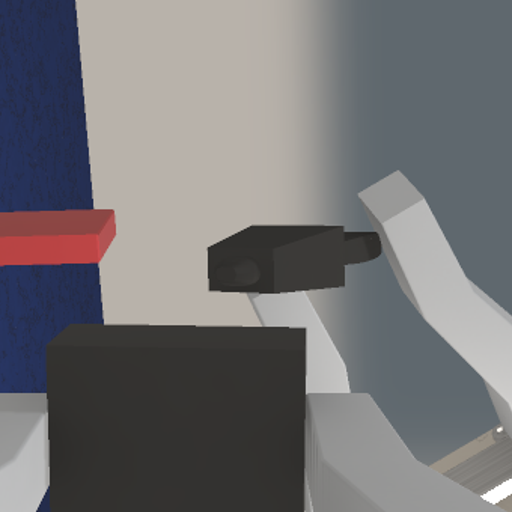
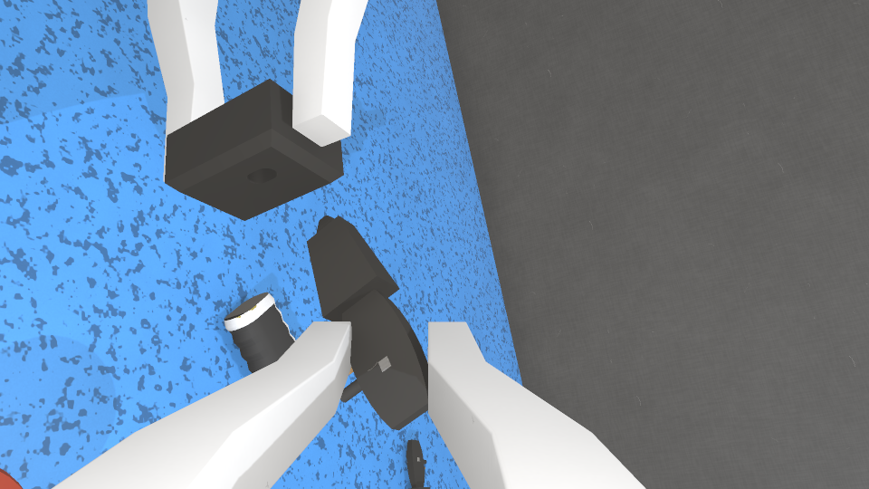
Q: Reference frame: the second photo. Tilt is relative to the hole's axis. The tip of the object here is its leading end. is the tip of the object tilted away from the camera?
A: yes
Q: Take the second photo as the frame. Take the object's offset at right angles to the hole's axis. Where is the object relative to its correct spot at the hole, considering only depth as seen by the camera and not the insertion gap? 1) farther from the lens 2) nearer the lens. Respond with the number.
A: 1
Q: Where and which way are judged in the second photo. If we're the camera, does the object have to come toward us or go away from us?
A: toward us
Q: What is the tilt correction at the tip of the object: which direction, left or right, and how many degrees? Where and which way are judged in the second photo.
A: Right, 15°
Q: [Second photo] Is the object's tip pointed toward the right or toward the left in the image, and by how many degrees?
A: Toward the left, 15°
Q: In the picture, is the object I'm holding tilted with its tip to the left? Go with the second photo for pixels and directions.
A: Yes
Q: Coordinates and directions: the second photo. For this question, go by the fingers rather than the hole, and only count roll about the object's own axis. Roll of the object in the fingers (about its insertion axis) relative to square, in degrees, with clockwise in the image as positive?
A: -32°
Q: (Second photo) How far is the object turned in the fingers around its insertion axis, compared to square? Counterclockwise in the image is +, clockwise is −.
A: 32°
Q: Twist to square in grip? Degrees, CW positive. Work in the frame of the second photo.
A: +32°
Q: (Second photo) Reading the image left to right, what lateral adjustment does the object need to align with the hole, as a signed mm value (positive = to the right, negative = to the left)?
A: -14.5 mm
